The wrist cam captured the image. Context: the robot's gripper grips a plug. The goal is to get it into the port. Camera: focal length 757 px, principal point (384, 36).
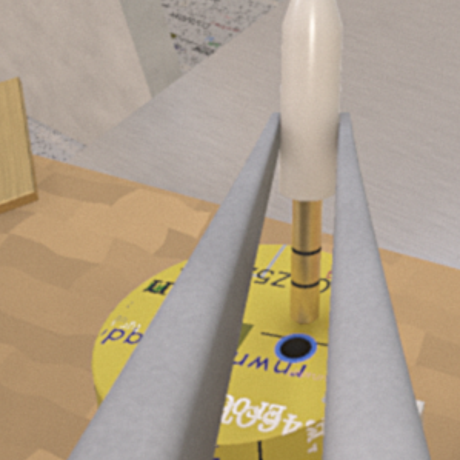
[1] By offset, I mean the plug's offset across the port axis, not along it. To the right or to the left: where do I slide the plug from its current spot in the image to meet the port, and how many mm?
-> To the left, 2.1 mm
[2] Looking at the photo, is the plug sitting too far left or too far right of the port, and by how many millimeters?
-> Too far right, 2.1 mm
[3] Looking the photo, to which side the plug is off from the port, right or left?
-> Right
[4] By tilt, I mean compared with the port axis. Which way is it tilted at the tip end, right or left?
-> left
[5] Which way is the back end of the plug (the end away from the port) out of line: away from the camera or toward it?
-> Away from the camera
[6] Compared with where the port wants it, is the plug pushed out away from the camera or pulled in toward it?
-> Pushed out
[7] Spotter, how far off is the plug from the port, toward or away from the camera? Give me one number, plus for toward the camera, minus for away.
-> -7.0 mm
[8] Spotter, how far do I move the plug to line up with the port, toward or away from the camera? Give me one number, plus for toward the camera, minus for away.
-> +7.0 mm
